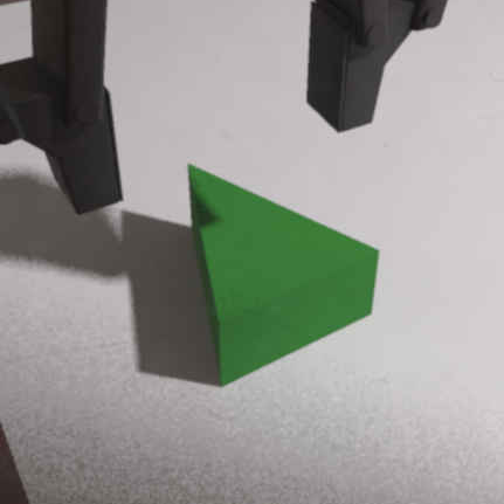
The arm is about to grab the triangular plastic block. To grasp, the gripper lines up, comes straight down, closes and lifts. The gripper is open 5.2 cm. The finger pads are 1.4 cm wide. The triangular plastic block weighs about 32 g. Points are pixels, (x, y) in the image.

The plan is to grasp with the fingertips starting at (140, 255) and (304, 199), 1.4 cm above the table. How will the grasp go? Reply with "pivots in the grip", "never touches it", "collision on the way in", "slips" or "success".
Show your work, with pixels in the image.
Way in: clear.
The fingers overlap it by 1.0 cm from their tips.
Width at the pads: 2.1 cm
Once gripped, the pads press on it about 20° from head-on.
Weight: about 32 g
Center of mass: (260, 273), 2.0 cm horizontally from the middle of where it's gripped
The pads can hold that.
Answer: success
